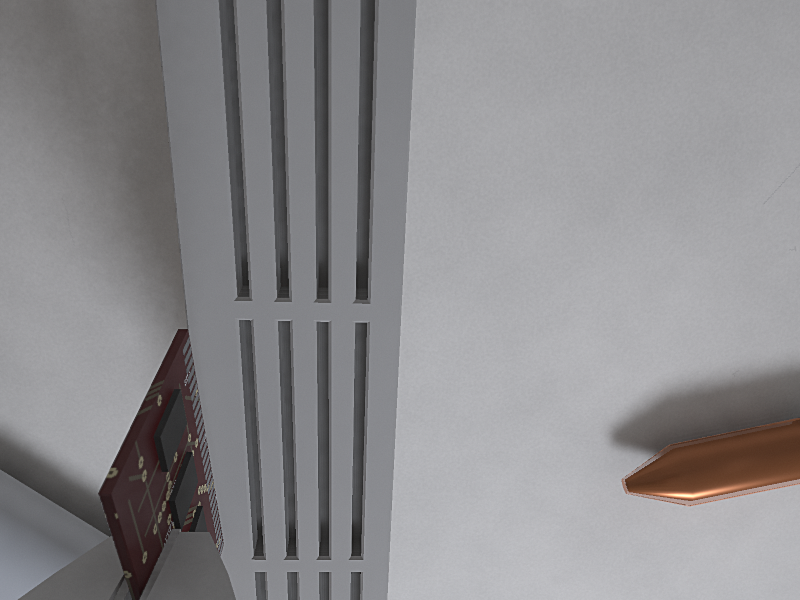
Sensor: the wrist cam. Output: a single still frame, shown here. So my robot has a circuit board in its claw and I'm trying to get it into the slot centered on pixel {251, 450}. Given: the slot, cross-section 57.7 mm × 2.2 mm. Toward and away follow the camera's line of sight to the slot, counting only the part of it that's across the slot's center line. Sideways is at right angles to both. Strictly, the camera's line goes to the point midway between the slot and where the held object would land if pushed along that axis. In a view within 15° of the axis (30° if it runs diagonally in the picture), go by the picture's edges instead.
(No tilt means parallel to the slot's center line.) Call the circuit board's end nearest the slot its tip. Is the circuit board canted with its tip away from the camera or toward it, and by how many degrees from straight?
Tip toward the camera, 10.4°

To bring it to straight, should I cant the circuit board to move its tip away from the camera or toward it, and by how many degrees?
Tip away from the camera, 10.4°

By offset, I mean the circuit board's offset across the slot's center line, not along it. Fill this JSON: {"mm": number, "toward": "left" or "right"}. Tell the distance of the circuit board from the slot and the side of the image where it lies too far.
{"mm": 9, "toward": "left"}

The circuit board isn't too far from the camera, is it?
No, it isn't.

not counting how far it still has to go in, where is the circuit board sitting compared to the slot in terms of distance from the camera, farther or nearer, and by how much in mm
nearer, 2 mm

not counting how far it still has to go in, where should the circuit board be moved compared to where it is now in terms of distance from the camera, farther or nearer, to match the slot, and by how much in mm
farther, 2 mm
